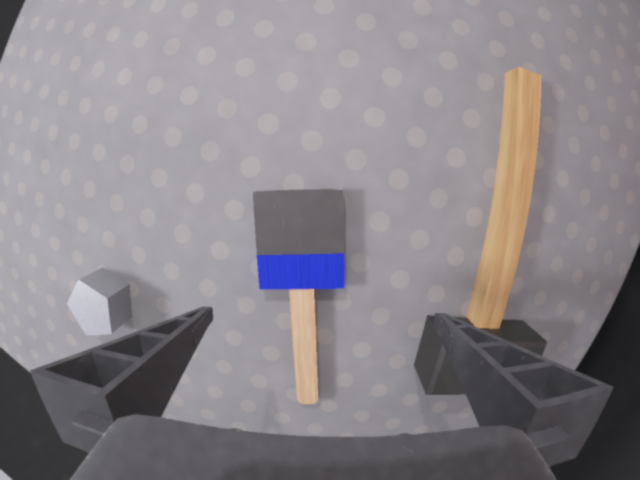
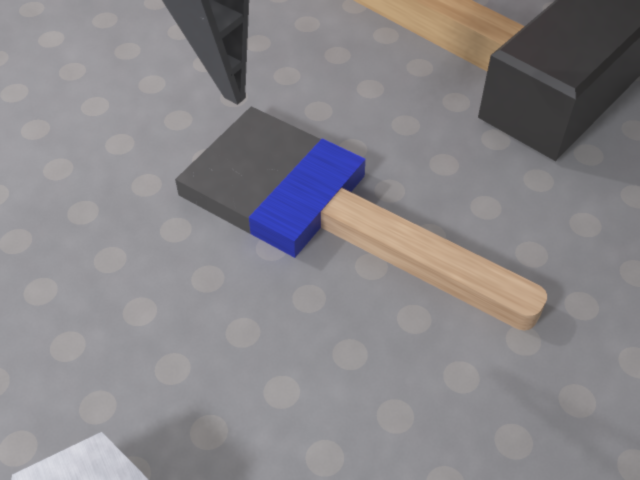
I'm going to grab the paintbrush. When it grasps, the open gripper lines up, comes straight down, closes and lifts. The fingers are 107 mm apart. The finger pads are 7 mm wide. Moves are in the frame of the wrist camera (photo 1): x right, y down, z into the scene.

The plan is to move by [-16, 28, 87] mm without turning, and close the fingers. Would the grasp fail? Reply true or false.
true

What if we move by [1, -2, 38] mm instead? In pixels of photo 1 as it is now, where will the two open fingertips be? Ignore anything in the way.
[235, 295] and [414, 300]

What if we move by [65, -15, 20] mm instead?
[345, 279] and [521, 279]

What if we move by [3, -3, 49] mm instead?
[242, 292] and [412, 297]

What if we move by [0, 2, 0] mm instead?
[213, 316] and [434, 322]
